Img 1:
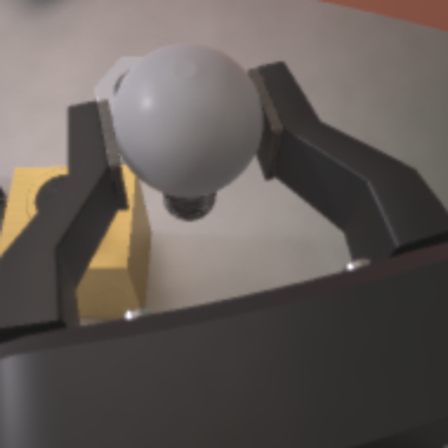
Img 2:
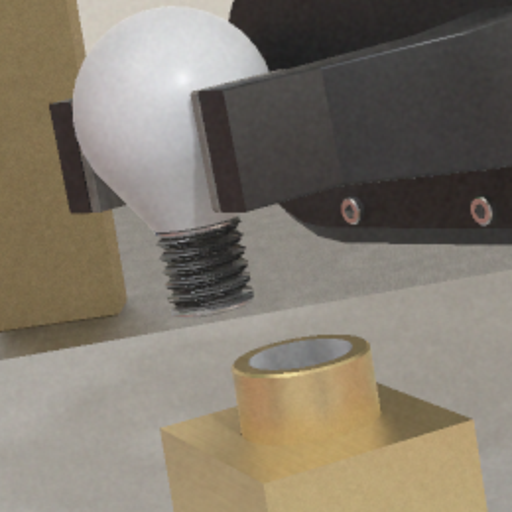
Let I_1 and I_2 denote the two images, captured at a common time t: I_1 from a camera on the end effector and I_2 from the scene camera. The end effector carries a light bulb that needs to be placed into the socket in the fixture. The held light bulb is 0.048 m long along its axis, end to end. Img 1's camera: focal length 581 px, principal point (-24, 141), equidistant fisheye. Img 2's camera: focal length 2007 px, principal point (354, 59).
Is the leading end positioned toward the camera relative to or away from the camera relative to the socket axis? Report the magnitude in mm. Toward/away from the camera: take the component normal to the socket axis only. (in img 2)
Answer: Away, 32.5 mm

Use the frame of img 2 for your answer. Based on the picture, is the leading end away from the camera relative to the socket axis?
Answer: Yes

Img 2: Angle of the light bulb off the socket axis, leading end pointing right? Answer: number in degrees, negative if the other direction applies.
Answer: 1.6

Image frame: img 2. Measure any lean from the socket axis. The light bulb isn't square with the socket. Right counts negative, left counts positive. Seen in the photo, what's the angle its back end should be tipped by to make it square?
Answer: -1.6°

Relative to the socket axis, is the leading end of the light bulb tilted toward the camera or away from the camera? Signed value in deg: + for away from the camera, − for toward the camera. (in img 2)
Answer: -2.1

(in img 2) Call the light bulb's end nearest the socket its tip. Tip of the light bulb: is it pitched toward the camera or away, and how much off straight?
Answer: Toward, 2.1°

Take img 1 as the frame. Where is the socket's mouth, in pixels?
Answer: (61, 198)

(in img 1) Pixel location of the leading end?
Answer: (189, 198)

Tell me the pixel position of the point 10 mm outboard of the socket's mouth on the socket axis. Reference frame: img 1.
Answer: (51, 179)

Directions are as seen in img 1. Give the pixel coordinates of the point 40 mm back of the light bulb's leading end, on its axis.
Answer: (186, 96)

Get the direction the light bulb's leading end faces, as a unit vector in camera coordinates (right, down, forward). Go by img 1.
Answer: [0.31, 0.58, 0.76]

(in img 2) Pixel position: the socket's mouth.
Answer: (300, 353)

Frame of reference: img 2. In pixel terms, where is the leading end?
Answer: (213, 307)

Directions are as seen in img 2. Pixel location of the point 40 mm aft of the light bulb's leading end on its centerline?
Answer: (165, 59)

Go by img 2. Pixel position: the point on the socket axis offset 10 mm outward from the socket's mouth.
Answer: (289, 285)

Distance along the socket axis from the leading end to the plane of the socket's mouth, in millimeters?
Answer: 1.5 mm

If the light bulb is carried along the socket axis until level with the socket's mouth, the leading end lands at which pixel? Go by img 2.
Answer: (214, 316)

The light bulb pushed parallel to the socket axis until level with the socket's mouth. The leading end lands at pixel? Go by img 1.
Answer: (189, 201)

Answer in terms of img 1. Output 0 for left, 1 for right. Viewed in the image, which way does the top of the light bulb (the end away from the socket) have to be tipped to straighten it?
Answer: 0

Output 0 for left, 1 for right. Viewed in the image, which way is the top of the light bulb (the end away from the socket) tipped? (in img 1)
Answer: 1
